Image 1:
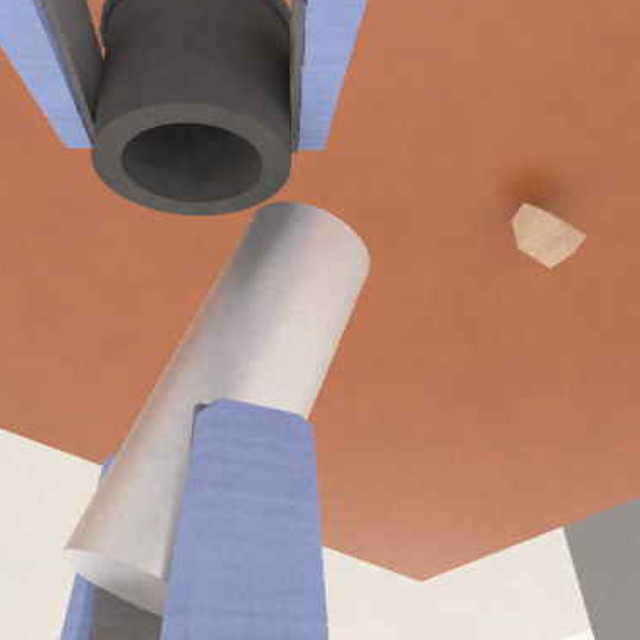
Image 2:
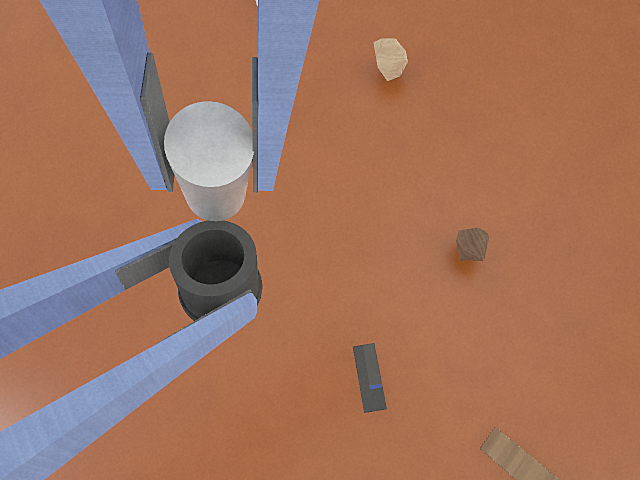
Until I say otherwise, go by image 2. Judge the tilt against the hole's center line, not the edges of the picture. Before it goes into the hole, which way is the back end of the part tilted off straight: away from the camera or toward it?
The back end is tilted 24° toward the camera.
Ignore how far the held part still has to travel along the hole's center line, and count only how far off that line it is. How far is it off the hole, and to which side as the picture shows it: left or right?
6.2 mm to the right
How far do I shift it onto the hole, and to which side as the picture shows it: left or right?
6.2 mm to the left
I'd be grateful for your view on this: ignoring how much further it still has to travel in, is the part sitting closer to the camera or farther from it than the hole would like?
farther
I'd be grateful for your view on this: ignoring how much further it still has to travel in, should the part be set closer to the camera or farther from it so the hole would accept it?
closer
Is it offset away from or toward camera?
Away
